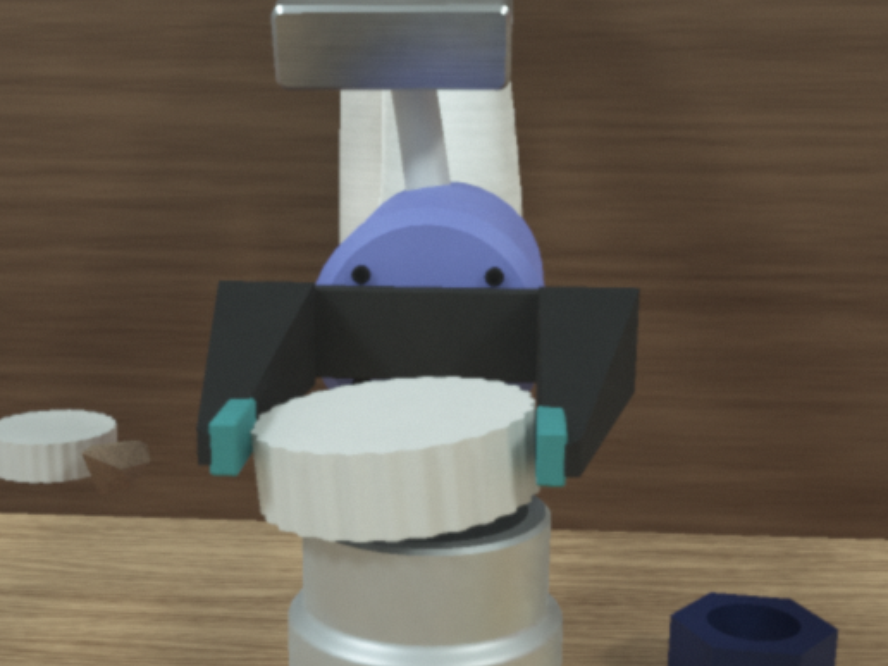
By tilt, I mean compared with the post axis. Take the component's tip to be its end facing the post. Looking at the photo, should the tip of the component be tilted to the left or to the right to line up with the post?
To the left.

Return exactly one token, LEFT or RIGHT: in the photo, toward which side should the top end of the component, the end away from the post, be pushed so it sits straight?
RIGHT

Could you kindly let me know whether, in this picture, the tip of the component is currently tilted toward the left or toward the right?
The tip is tilted toward the right.

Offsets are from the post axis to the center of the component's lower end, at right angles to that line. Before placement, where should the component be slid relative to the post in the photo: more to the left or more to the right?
It should be slid more to the right.

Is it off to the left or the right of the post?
left
